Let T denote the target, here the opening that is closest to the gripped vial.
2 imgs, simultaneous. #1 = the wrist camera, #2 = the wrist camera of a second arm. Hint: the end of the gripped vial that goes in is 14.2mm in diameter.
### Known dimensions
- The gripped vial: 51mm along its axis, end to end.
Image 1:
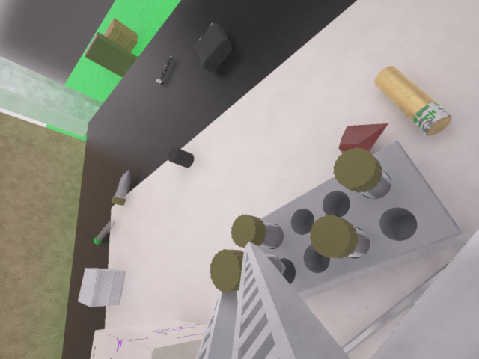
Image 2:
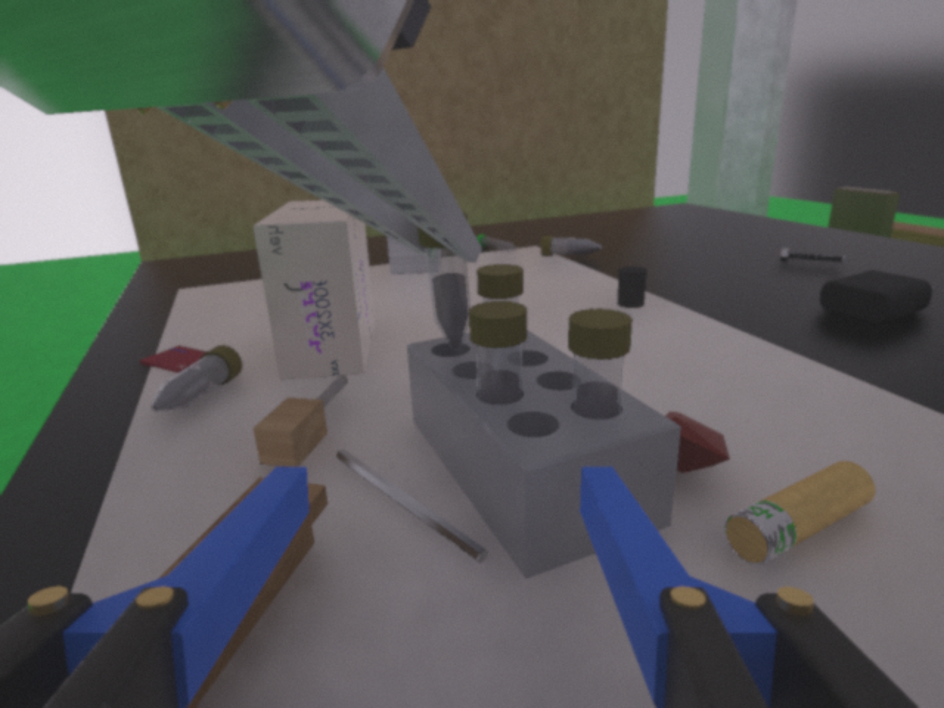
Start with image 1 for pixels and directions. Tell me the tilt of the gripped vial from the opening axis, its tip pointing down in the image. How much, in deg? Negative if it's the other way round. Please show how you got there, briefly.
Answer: Tip at (283, 267)
50 mm back along its center line: (225, 270)
If it were straight, that would be at (221, 263)
The difference has a component of 6.1 px down in the image
At about 2.37 px/mm, that's 6.1 / 2.37 = 2.6 mm
Its back end leans asin(2.6 / 50) = 3° that way, so its tip points up in the image
Answer: -3
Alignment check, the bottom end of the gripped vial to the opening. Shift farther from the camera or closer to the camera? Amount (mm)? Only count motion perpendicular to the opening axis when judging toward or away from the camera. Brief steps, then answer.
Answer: Image 1: tip at (283, 267), opening at (284, 271)
Image 2: tip at (456, 348), opening at (450, 349)
Let g be the gap along the axis, d the offset away from image 1's camera, and s the offset downward in image 1
s ≈ -2.2 mm
In image 1 it looks 0.6 mm out along the axis: 0.54 g + 0.84 d + 0.01 s = 0.6
In image 2 it looks 0.4 mm out along the axis: 0.93 g + 0.37 d + 0.01 s = 0.4
Solving: g = 0.2 mm, d = 0.6 mm
Answer: Closer, 0.6 mm
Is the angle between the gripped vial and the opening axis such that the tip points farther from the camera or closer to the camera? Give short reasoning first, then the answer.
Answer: If it were straight, the gripped vial would be seen about 33° from end-on
It's seen about 30° from end-on
Its back end leans 33 - 30 = 3° closer to the camera, so its tip points farther from the camera
Answer: Farther
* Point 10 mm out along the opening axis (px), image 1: (274, 271)
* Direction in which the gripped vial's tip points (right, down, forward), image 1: [0.62, 0.22, 0.75]
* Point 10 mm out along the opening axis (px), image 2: (449, 324)
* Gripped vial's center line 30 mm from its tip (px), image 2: (448, 273)
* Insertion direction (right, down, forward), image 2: [0.04, 0.93, 0.36]
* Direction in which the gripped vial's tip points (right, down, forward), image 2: [0.09, 0.91, 0.41]
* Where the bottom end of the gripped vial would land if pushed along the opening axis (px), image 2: (456, 348)
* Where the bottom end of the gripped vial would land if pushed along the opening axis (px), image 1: (283, 267)
